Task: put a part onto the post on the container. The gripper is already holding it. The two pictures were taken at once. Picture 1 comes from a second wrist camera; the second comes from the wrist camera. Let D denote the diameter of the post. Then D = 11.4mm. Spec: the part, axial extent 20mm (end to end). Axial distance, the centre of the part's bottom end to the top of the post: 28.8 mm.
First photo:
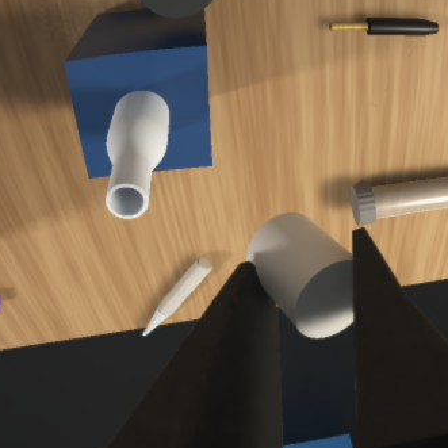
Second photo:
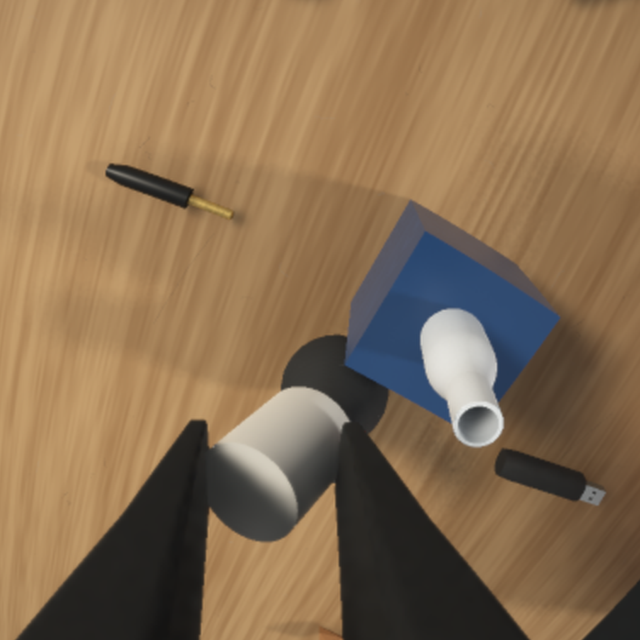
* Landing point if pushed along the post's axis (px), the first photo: (265, 173)
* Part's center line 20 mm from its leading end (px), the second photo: (246, 493)
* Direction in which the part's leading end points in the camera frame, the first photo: [-0.47, -0.54, 0.70]
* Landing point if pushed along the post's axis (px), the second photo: (322, 364)
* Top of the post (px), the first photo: (126, 202)
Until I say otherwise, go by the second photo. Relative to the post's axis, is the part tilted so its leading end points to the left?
No
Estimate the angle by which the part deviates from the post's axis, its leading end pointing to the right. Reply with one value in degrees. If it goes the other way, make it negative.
21
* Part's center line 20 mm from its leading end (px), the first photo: (334, 300)
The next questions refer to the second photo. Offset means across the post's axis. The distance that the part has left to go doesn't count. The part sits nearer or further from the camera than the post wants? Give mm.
Nearer, 17.1 mm.
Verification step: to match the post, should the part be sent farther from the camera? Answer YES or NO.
YES
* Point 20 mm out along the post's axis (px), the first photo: (119, 253)
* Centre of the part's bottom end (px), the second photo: (309, 432)
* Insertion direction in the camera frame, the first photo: [-0.16, -0.73, 0.67]
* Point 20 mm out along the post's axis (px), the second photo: (492, 476)
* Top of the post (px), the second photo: (478, 425)
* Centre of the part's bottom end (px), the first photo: (282, 248)
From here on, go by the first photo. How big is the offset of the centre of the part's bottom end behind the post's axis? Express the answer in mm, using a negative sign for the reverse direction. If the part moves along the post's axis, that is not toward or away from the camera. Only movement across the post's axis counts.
-7.1
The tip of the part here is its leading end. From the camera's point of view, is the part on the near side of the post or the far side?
The near side.
